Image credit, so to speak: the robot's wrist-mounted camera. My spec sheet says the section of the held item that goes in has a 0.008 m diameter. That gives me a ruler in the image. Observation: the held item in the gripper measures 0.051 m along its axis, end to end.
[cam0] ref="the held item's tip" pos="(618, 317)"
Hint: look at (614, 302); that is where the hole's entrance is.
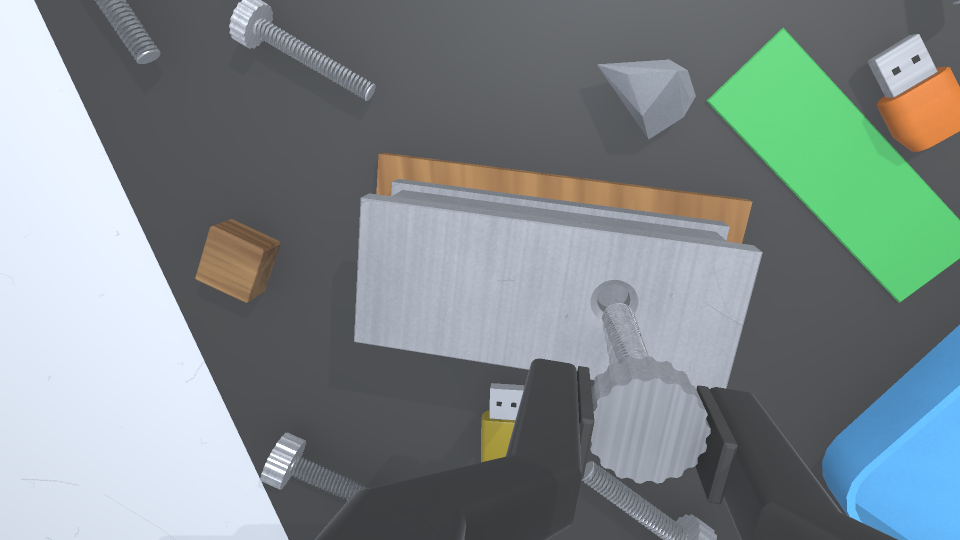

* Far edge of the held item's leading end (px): (621, 331)
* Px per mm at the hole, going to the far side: 3.6
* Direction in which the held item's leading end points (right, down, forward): [0.13, -0.29, 0.95]
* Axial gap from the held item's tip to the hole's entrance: 10.9 mm
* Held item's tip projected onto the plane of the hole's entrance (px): (614, 302)
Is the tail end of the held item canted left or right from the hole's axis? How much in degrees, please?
0°
